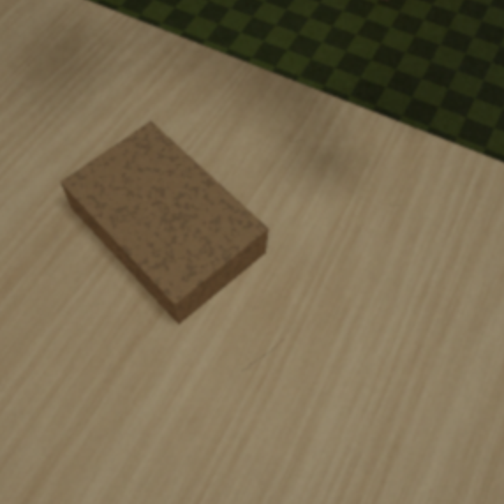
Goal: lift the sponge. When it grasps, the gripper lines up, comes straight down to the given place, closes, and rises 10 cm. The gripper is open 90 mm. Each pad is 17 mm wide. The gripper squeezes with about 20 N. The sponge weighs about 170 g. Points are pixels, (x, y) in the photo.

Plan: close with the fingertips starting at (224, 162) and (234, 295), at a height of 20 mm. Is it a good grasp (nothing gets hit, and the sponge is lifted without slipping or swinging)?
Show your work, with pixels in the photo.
Way in: clear.
The fingers overlap it by 10 mm from their tips.
They meet a corner or a slope.
That's too steep for friction to hold.
Answer: No
